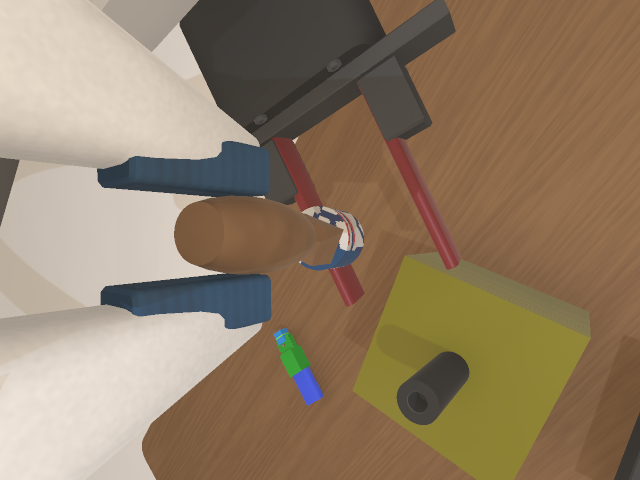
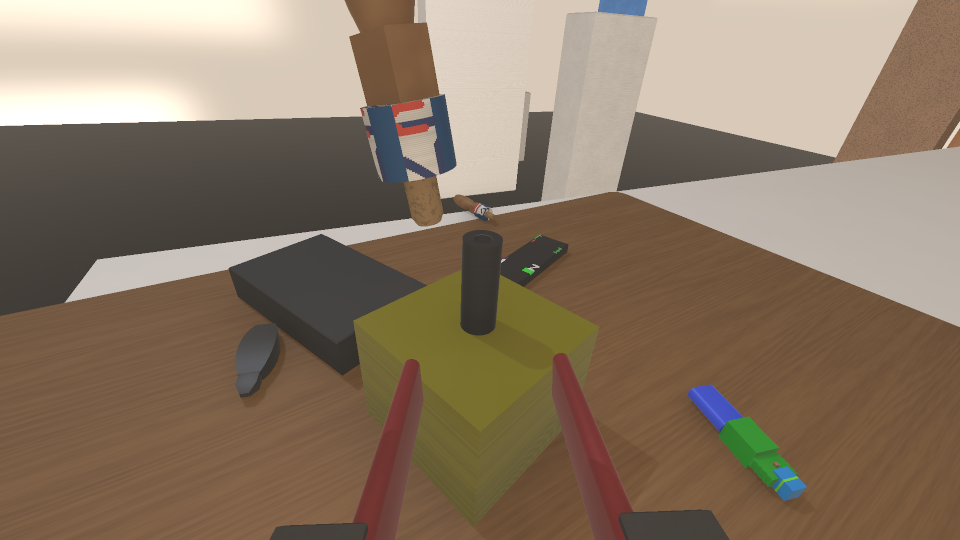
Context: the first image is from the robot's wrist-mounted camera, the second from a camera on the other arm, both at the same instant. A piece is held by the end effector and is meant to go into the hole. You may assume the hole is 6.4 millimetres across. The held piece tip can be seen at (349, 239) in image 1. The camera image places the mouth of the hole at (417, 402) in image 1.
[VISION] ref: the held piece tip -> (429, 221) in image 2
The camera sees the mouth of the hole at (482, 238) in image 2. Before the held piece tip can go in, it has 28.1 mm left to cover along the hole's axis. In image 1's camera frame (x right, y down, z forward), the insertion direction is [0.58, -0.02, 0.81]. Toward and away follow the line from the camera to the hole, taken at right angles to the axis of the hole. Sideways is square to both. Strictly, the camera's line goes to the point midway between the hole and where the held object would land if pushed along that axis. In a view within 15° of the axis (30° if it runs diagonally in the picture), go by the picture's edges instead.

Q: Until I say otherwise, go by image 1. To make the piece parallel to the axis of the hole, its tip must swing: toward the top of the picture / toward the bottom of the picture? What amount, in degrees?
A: down, 4°
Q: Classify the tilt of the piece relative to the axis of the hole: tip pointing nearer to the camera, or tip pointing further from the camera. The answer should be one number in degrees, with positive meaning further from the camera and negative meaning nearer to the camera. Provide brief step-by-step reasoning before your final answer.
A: If it were straight, the piece would be seen about 30° from end-on
It's seen about 19° from end-on
Its rear end leans 30 - 19 = 11° nearer to the camera, so its tip points further from the camera
Final answer: 11
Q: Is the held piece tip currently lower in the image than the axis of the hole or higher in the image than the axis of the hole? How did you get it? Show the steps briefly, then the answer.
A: Tip at (349, 239), hole at (417, 402)
Gap along the axis ≈ 28.1 mm
Pushed straight in, it lands at (392, 238)
Its miss has a component of 158.8 px toward the top of the picture
Scale that way ≈ 3.27 px/mm
Offset = 158.8 / 3.27 = 48.6 mm
Final answer: higher
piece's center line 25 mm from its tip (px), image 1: (310, 237)
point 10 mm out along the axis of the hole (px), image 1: (405, 414)
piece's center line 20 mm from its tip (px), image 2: (404, 107)
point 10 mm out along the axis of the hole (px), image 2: (484, 211)
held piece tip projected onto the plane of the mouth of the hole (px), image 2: (431, 336)
